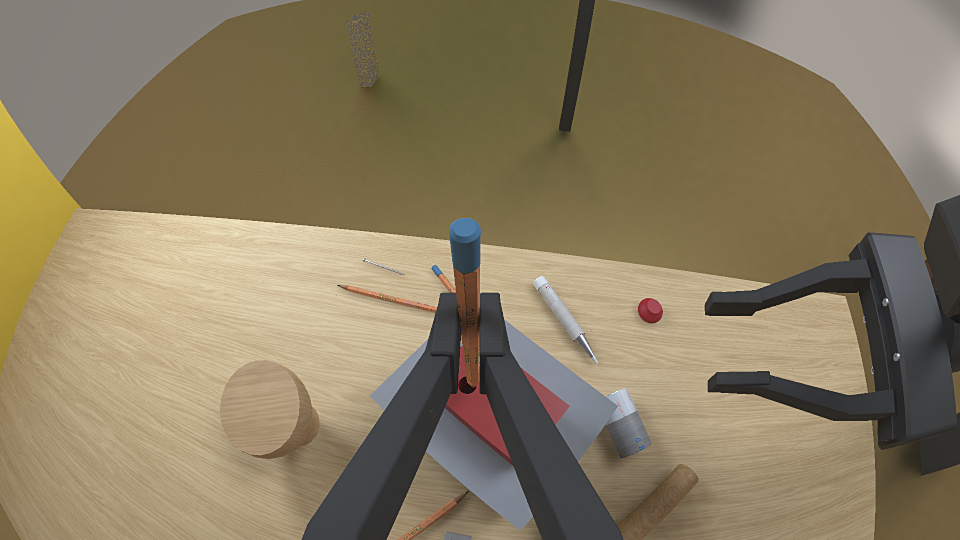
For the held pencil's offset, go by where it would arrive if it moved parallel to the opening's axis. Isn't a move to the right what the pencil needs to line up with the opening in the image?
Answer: No

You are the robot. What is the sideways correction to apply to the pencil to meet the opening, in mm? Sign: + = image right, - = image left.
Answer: -4.0 mm

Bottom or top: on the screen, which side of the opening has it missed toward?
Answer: bottom

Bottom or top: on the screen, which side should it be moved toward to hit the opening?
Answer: top

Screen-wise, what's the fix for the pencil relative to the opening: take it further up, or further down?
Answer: Take it further up on the screen.
